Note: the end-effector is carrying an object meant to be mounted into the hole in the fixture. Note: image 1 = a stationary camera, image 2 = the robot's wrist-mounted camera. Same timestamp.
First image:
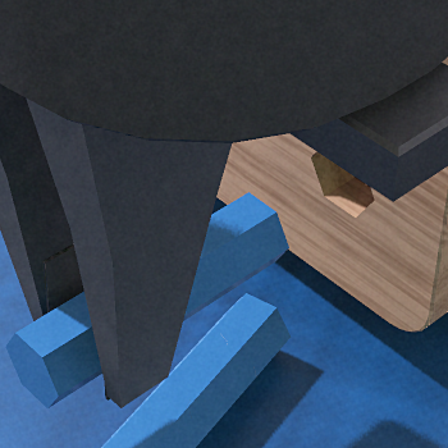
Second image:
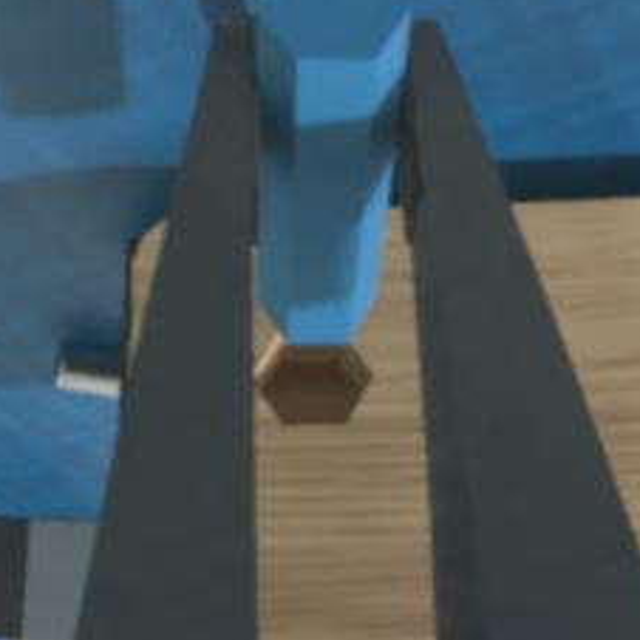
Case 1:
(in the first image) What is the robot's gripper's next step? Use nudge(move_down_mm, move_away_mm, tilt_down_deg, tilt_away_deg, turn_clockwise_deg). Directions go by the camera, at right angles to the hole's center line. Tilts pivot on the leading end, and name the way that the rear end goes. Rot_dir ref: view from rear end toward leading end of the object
nudge(0.2, 0.5, 0, 0, 0)
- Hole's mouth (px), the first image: [342, 178]
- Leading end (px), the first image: [261, 227]
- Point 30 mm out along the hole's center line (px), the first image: [197, 269]
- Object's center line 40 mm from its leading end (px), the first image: [44, 362]
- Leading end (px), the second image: [316, 299]
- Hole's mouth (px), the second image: [312, 377]
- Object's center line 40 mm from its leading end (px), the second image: [332, 28]
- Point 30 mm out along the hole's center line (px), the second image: [322, 224]
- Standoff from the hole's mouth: 17.4 mm
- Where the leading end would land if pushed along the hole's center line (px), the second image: [310, 381]
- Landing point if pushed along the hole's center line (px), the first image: [343, 176]
